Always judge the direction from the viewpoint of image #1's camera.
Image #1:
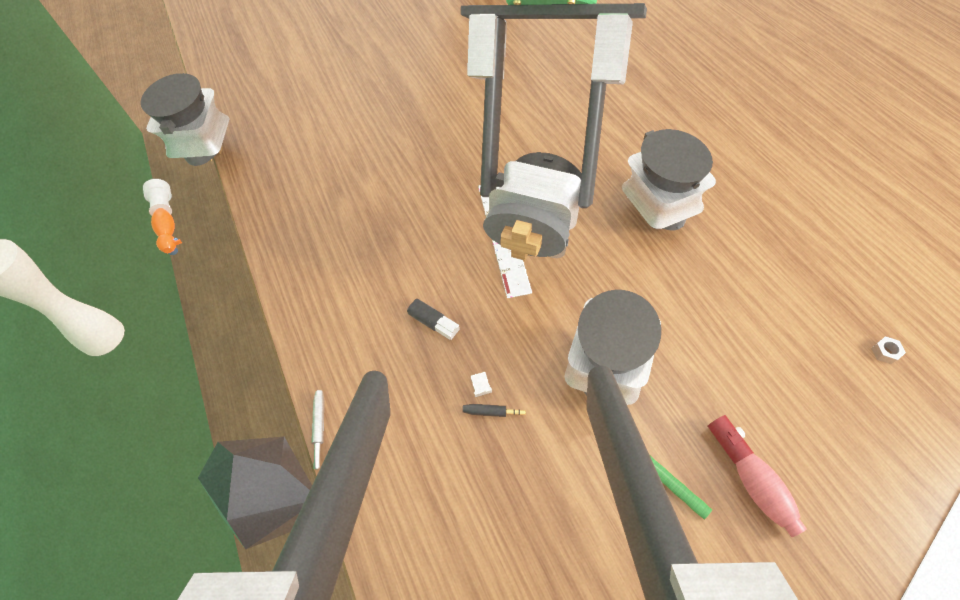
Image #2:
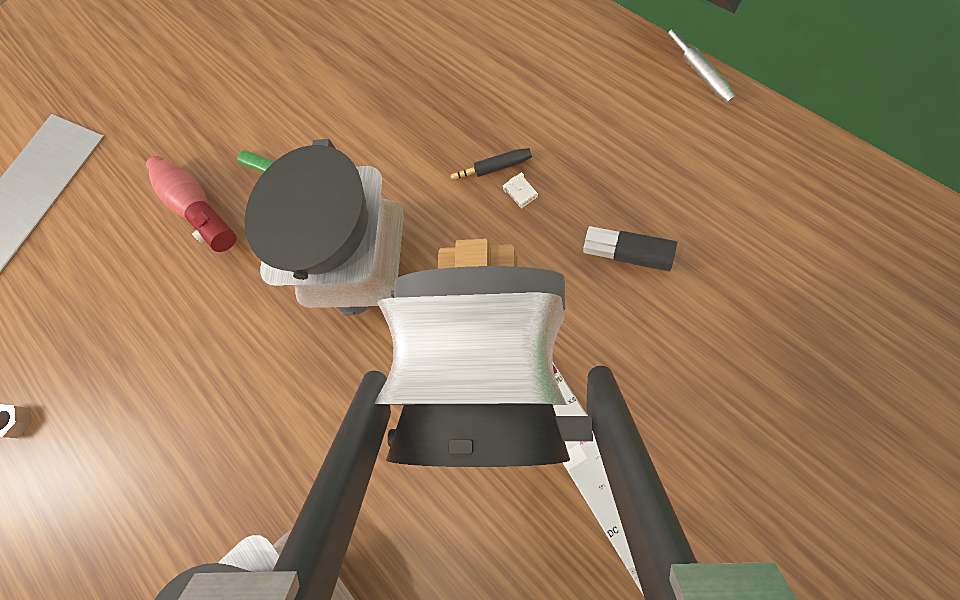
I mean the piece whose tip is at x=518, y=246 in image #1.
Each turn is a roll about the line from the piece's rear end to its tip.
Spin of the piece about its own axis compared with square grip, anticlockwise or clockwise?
clockwise

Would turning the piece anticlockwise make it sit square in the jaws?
yes
